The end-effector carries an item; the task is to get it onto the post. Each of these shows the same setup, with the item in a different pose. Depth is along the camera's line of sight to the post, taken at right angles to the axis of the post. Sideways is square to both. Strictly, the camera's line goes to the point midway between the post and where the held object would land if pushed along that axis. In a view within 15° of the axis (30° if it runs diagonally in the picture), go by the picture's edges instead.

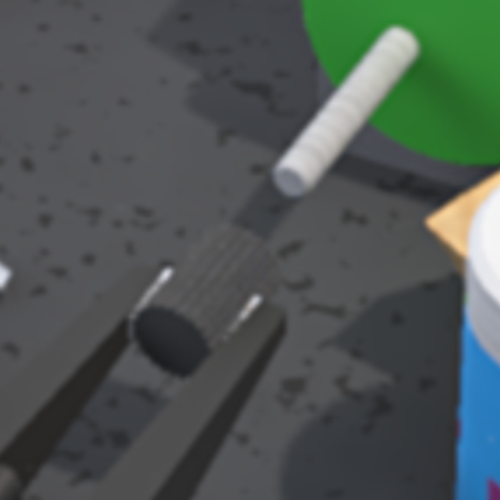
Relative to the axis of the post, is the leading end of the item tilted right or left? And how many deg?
right, 1°

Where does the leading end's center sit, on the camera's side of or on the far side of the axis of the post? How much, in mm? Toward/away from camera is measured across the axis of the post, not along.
camera's side, 2.5 mm

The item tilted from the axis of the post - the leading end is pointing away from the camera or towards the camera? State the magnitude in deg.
towards, 2°

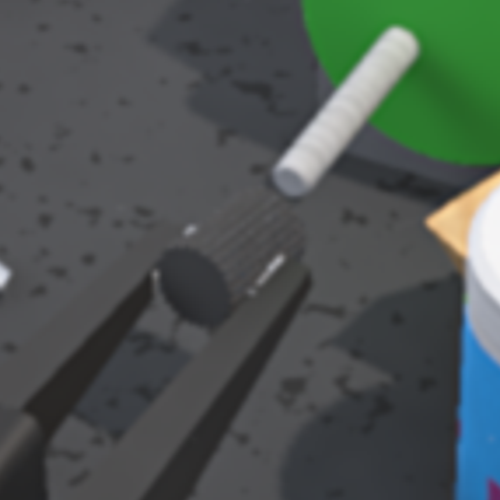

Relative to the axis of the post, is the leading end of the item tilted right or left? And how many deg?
right, 9°

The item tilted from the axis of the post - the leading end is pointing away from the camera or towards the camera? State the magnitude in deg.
away, 3°

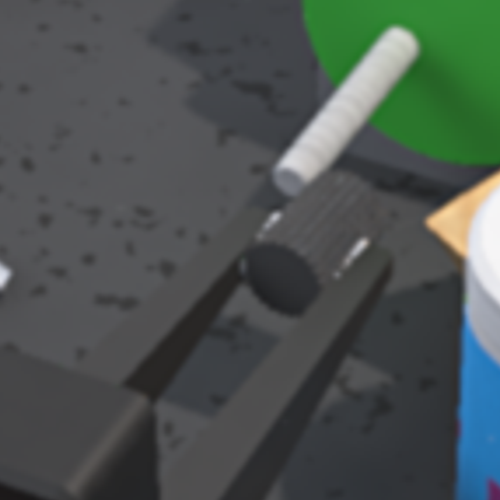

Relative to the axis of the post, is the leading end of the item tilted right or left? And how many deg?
right, 3°

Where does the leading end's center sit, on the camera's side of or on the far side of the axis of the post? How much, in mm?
camera's side, 5.9 mm

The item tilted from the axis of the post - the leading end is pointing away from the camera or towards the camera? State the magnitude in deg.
0°

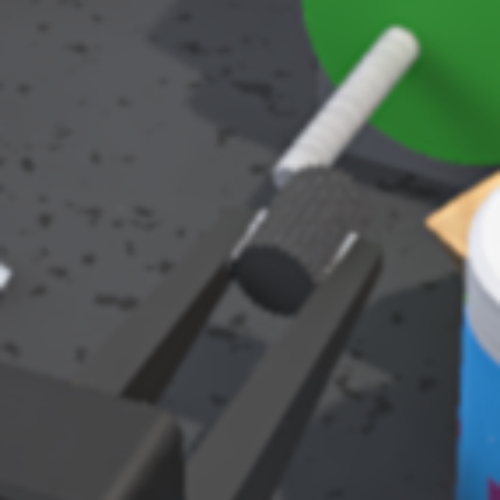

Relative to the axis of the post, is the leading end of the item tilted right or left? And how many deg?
left, 3°

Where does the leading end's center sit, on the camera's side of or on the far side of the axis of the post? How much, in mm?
camera's side, 7.4 mm

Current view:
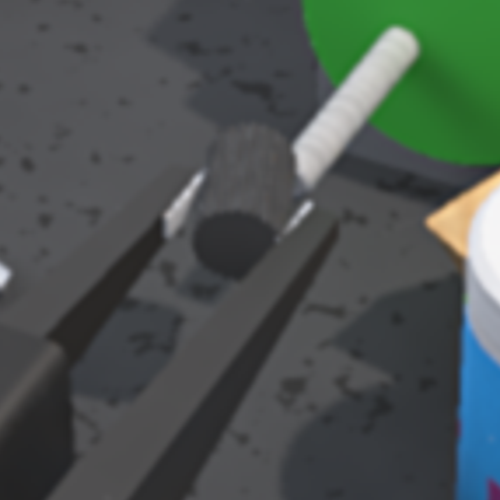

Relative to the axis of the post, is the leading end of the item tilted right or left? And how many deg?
left, 18°

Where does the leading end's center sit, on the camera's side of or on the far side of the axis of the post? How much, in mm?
camera's side, 5.5 mm

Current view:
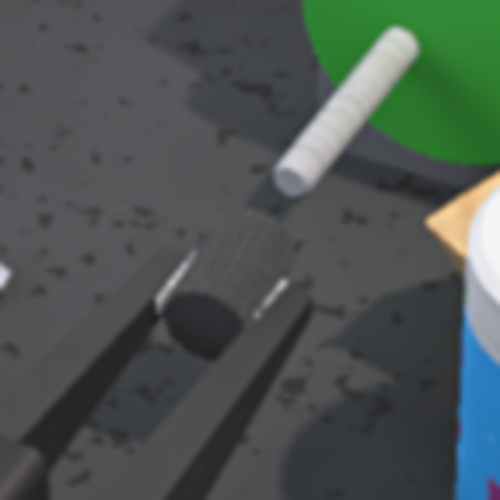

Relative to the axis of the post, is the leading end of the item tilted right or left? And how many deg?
left, 6°

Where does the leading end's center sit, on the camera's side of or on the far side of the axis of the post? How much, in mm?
far side, 3.8 mm

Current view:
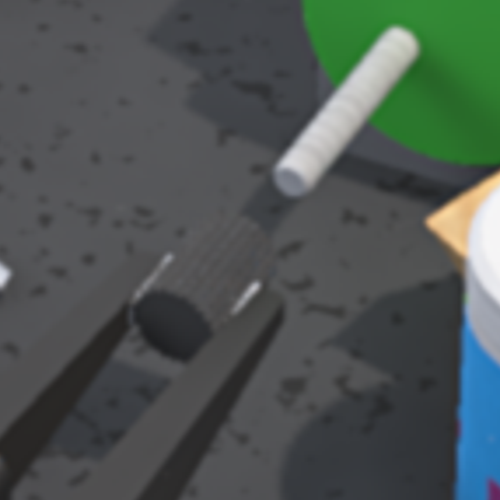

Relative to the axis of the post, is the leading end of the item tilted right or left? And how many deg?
0°

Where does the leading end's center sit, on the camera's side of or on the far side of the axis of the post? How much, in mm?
0.0 mm

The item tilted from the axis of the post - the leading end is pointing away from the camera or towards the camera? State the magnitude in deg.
0°

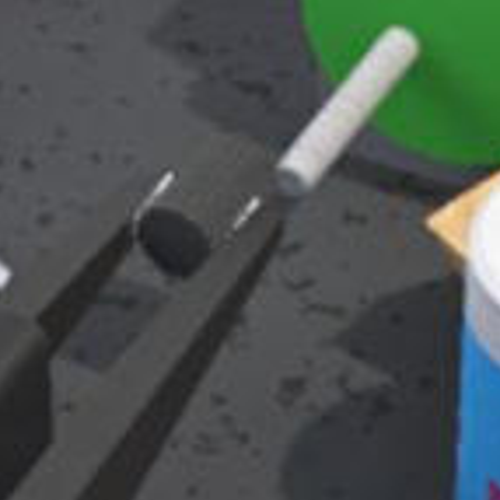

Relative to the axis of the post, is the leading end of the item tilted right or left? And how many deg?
right, 1°

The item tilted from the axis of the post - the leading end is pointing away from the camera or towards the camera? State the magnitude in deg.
towards, 2°
